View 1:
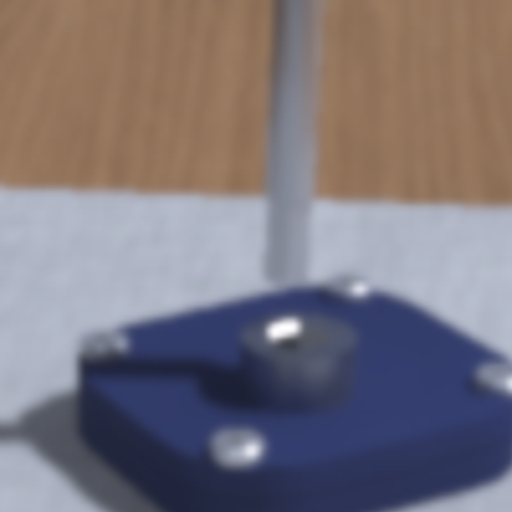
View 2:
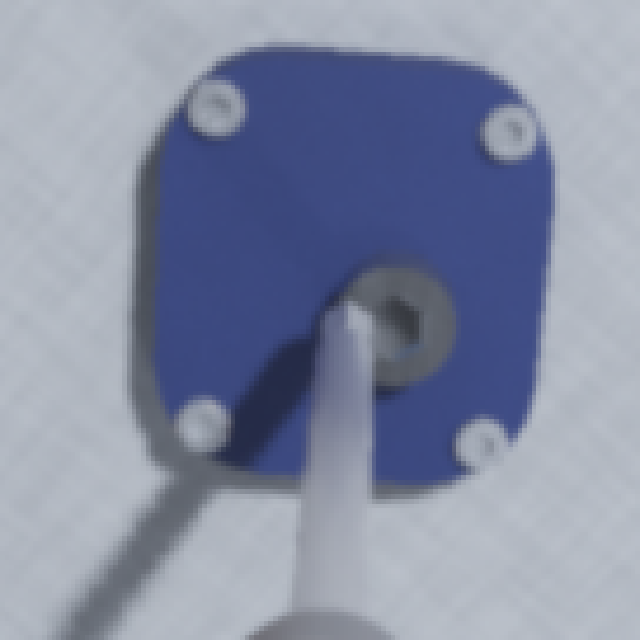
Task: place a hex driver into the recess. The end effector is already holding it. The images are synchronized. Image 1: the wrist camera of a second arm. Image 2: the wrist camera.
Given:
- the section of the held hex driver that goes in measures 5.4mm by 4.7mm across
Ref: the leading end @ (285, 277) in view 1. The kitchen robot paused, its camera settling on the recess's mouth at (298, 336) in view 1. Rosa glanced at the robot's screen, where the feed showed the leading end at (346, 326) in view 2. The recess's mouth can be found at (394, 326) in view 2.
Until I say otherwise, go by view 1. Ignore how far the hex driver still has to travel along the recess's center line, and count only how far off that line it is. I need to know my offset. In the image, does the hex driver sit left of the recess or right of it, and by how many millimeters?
Left of it, 1.8 mm
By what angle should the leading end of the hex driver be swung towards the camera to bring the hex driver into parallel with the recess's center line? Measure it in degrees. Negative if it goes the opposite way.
0
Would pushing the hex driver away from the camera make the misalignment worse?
Yes
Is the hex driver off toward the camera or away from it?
away
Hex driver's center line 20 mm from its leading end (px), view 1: (293, 107)
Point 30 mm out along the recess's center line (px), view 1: (311, 77)
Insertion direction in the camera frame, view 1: [0.06, 0.88, 0.47]
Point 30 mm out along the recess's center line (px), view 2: (395, 420)
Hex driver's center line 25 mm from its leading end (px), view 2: (341, 404)
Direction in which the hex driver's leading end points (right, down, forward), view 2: [-0.06, -0.36, 0.93]
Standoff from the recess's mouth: 5.1 mm
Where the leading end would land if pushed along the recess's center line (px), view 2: (347, 312)
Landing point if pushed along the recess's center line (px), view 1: (283, 318)
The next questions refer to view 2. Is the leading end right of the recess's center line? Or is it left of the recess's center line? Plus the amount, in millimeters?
4.9 mm left
